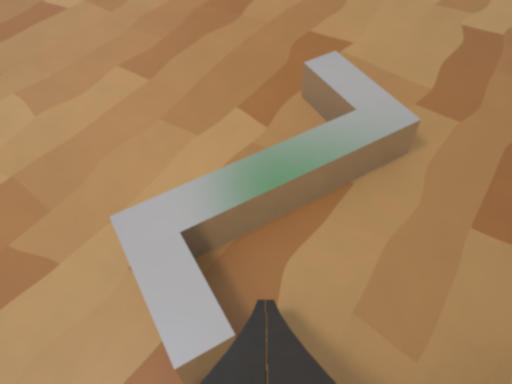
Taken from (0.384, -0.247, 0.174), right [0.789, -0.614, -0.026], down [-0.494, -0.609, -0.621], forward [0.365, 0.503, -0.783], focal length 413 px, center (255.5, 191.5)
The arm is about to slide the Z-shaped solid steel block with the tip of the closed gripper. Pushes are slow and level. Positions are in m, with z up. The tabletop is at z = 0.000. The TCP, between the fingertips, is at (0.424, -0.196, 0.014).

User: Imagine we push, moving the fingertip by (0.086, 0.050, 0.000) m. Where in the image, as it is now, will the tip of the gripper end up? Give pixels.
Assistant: (332, 146)

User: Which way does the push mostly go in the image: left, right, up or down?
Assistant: up

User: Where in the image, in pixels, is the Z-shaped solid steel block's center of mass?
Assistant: (277, 180)

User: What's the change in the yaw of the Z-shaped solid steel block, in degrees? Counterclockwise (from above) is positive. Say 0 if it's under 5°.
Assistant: 10

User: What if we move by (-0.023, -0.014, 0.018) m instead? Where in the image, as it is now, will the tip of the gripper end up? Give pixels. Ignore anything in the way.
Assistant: (237, 365)
